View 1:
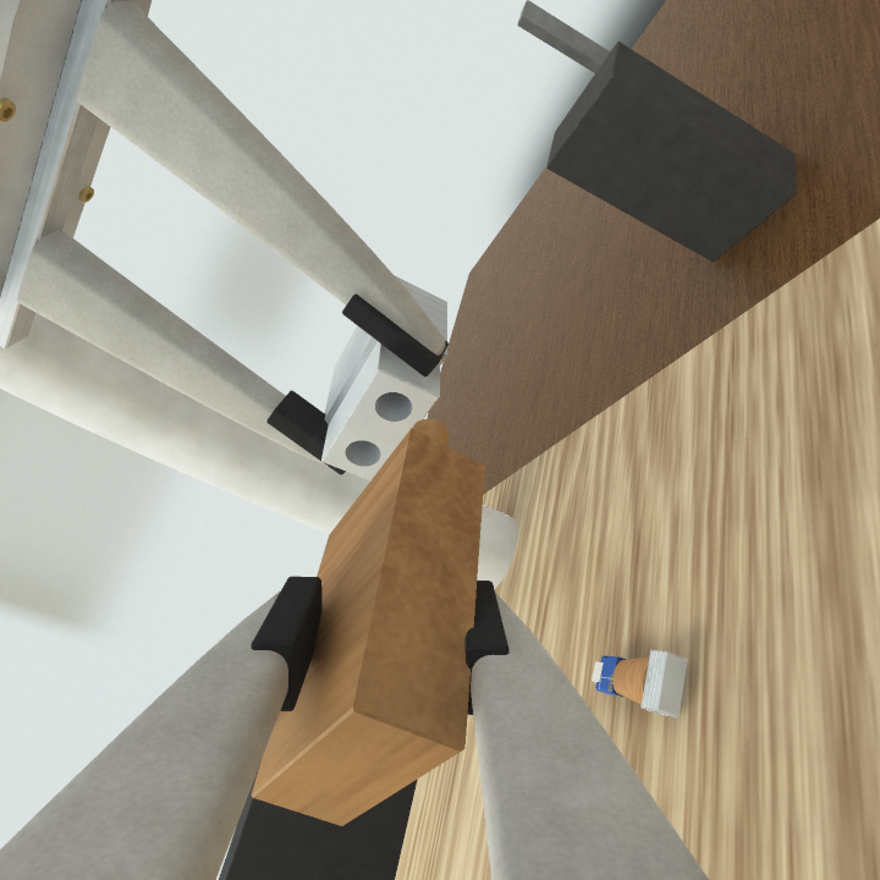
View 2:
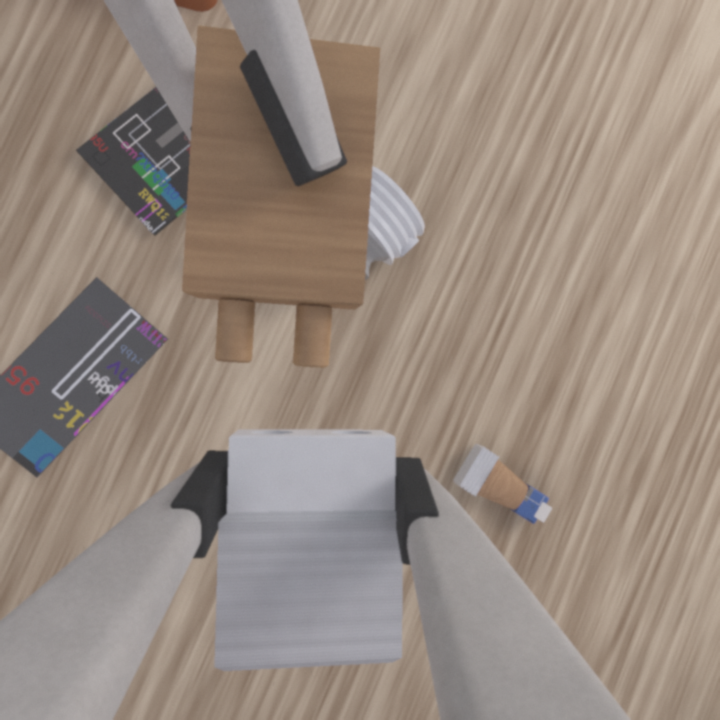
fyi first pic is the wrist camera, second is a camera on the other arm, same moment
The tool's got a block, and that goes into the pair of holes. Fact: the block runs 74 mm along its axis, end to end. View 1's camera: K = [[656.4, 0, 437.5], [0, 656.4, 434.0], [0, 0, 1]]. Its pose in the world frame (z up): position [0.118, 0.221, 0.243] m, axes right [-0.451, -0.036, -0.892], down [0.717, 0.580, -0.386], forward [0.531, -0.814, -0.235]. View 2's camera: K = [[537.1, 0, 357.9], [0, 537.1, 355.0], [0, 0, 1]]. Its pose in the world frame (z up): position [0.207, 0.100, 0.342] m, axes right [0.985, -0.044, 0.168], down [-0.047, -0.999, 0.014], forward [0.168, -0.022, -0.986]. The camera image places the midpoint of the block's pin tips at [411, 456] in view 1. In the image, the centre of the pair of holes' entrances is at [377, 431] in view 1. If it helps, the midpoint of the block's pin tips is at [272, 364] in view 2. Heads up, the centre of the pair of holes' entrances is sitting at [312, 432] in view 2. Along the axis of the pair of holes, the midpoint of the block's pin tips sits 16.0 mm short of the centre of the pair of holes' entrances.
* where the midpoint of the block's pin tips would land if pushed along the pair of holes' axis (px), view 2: [270, 430]
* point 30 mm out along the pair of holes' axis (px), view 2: [314, 304]
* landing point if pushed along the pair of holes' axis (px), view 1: [413, 413]
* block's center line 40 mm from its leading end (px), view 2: [282, 198]

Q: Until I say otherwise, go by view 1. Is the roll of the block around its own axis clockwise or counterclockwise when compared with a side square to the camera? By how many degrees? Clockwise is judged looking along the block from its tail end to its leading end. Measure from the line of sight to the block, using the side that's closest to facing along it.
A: clockwise, 21 degrees

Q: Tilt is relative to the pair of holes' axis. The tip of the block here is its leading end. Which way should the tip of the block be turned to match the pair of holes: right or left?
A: Left

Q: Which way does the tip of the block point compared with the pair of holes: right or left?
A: Right
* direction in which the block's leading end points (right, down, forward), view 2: [-0.07, 1.00, 0.02]
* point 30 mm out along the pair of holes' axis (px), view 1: [368, 516]
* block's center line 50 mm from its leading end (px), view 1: [374, 640]

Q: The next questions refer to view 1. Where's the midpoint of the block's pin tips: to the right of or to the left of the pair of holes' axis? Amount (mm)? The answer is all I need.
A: right, 9 mm

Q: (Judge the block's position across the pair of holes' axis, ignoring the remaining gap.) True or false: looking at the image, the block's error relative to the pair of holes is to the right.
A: True

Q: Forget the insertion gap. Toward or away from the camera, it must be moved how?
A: Away from the camera

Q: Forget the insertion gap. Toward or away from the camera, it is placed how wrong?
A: Too much toward the camera

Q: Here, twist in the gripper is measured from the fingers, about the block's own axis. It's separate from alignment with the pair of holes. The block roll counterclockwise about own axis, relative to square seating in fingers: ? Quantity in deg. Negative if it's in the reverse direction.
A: -29
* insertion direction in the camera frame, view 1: [0.00, -0.66, 0.76]

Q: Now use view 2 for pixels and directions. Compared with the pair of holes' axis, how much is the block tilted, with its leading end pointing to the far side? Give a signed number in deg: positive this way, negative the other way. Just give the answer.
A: 5
